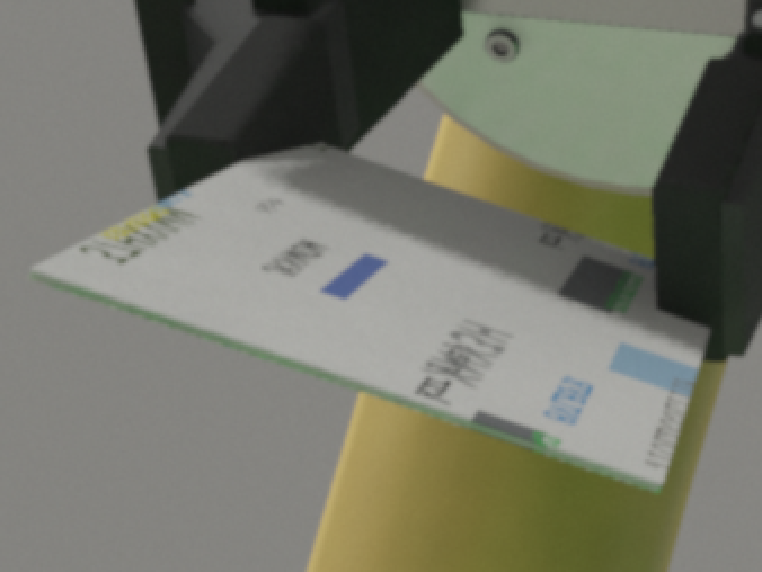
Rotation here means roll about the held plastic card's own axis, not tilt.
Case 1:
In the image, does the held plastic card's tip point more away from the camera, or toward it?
toward

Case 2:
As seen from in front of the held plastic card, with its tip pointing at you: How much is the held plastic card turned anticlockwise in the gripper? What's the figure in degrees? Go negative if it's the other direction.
-15

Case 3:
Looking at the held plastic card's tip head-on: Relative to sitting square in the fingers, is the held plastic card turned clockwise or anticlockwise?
clockwise

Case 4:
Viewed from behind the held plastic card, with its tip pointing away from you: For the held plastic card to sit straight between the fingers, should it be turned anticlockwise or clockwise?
clockwise

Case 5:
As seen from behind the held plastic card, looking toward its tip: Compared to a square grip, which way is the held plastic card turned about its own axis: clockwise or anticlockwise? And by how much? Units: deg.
anticlockwise, 15°
